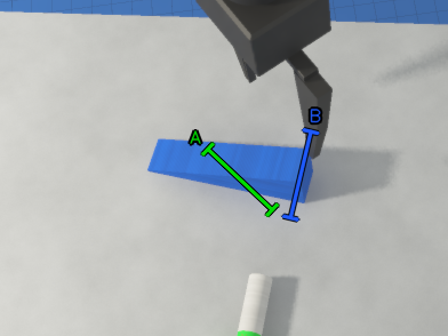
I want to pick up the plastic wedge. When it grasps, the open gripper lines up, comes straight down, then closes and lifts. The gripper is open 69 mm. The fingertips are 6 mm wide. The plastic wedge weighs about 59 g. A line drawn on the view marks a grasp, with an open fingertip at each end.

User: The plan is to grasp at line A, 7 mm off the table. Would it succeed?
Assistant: No
